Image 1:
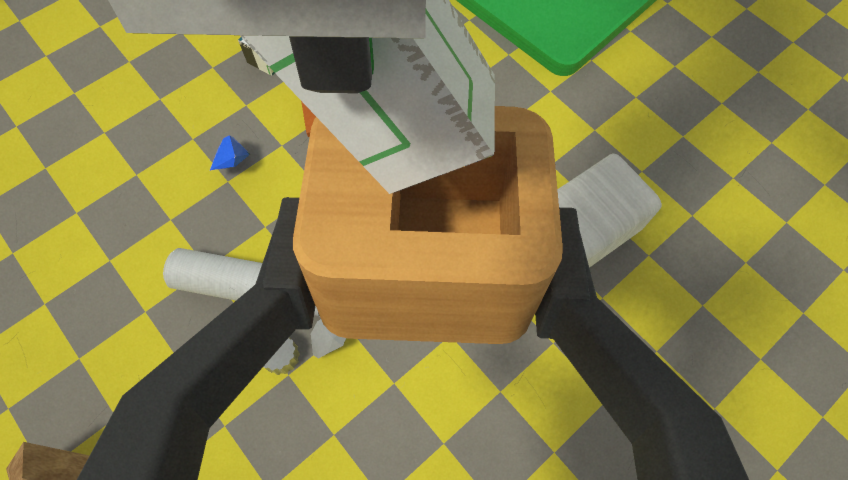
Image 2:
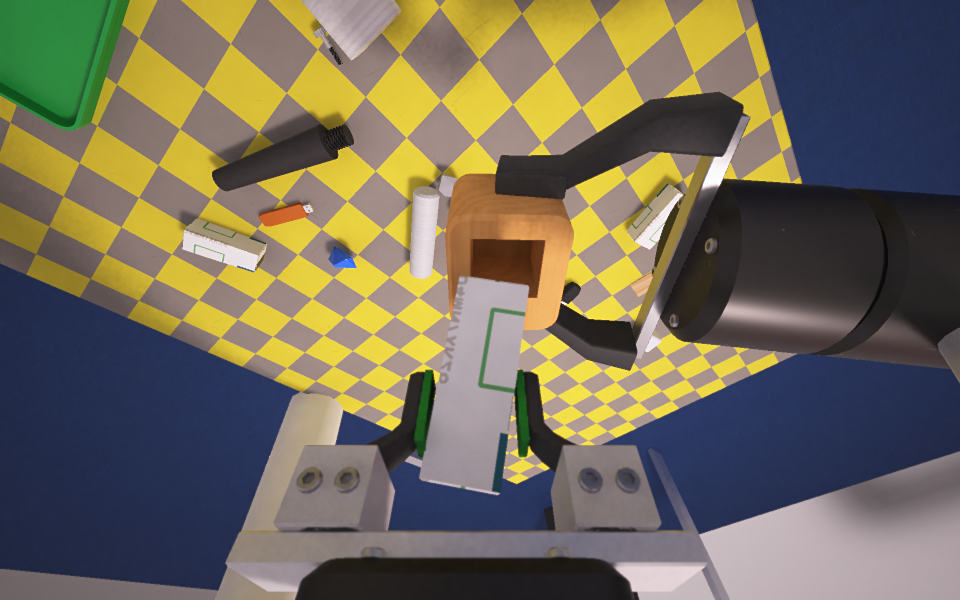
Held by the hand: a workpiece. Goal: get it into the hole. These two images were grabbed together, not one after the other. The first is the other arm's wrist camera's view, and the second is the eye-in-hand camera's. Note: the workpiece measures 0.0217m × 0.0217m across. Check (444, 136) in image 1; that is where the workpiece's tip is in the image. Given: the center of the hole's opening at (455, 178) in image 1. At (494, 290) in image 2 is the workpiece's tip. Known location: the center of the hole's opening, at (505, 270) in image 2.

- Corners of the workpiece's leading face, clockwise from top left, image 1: (405, 119), (493, 81), (492, 155), (394, 192)
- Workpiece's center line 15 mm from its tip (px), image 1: (401, 78)
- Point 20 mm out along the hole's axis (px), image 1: (462, 110)
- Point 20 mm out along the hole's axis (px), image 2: (508, 308)
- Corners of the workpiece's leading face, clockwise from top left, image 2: (462, 275), (527, 285), (522, 303), (467, 295)
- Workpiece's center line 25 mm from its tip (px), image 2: (482, 364)
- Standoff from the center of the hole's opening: 8.2 mm
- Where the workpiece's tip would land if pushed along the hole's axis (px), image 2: (494, 276)
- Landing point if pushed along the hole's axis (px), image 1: (443, 161)
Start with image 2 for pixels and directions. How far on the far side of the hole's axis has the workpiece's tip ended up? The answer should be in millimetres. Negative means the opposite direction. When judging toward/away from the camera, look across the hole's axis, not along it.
+2.3
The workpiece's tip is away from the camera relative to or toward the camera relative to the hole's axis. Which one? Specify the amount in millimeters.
2.3 mm away
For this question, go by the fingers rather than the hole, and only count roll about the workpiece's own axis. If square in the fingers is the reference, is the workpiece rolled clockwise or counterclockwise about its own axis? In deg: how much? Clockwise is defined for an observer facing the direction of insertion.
1.4° counterclockwise
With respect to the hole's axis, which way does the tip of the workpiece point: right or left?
Right
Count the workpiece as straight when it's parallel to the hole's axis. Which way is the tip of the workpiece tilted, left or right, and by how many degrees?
Right, 11.4 degrees
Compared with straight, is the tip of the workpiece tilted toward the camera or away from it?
The tip is tilted 32.7° toward the camera.
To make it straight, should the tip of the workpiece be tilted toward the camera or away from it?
The tip should be tilted 32.7° away from the camera.
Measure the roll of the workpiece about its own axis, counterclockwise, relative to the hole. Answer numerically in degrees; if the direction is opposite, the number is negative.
-0.1
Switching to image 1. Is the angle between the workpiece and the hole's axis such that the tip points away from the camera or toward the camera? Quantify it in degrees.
8.4° toward
